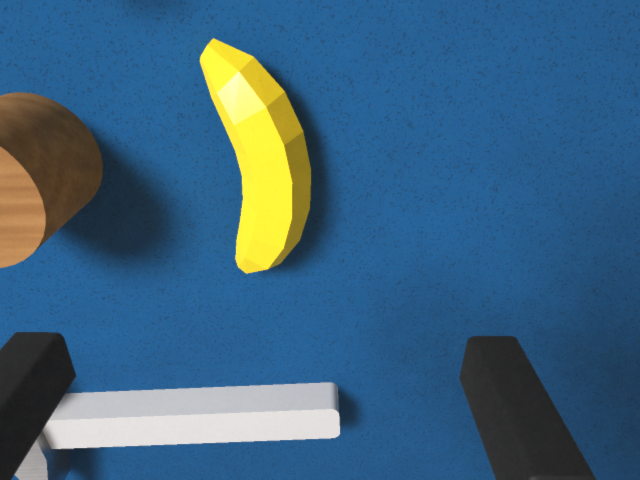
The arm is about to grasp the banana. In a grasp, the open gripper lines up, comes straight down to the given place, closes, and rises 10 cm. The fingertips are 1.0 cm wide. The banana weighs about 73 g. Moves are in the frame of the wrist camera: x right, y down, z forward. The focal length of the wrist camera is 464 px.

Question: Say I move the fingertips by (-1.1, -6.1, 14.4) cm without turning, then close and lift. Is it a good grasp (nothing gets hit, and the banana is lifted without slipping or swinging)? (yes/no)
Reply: yes

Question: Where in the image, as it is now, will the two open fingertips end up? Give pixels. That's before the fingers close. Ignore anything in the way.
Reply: (198, 168) and (355, 169)

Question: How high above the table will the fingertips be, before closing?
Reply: 0.8 cm
